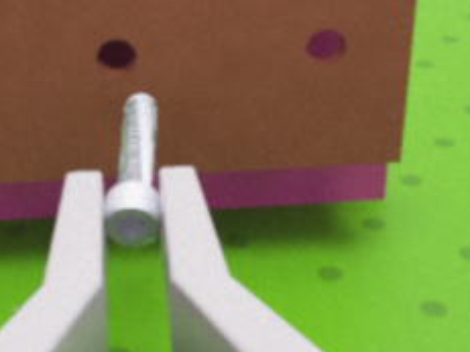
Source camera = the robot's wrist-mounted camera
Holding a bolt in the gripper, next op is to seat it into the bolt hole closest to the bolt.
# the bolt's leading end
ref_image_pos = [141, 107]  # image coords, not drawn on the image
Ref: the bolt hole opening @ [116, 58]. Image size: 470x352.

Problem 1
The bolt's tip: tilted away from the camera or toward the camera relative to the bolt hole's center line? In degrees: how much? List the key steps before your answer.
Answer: If it were straight, the bolt would be seen about 26° from end-on
It's seen about 33° from end-on
Its tail end leans 33 - 26 = 7° away from the camera, so its tip points toward the camera
So: Toward, 7°
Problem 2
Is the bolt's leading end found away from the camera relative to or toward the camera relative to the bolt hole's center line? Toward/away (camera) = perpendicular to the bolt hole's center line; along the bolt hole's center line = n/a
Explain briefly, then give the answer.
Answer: Tip at [141, 107], bolt hole at [116, 58]
Gap along the axis ≈ 8.1 mm
Pushed straight in, it lands at [139, 85]
Its miss has a component of 28.7 px away from the camera
Scale that way ≈ 5.74 px/mm
Offset = 28.7 / 5.74 = 5.0 mm
So: Away
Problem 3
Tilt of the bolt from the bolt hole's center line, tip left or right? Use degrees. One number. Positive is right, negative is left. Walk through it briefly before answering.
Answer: Tip at [141, 107]
20 mm back along its center line: [134, 187]
If it were straight, that would be at [146, 172]
The difference has a component of 12.8 px left
At about 7.33 px/mm, that's 12.8 / 7.33 = 1.7 mm
Its tail end leans asin(1.7 / 20) = 5° that way, so its tip points right
So: 5
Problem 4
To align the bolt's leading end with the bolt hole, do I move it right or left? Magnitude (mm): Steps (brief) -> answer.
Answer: Tip at [141, 107], bolt hole at [116, 58]
Gap along the axis ≈ 8.1 mm
Pushed straight in, it lands at [139, 85]
Its miss has a component of 20.8 px right
Scale that way ≈ 6.28 px/mm
Offset = 20.8 / 6.28 = 3.3 mm
So: Left, 3.3 mm
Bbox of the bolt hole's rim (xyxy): [96, 39, 136, 76]
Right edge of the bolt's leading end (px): [157, 107]
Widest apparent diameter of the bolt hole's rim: 40 px
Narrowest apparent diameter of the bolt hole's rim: 37 px
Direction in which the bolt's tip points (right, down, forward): [0.03, -0.58, 0.81]
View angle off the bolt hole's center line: 23°
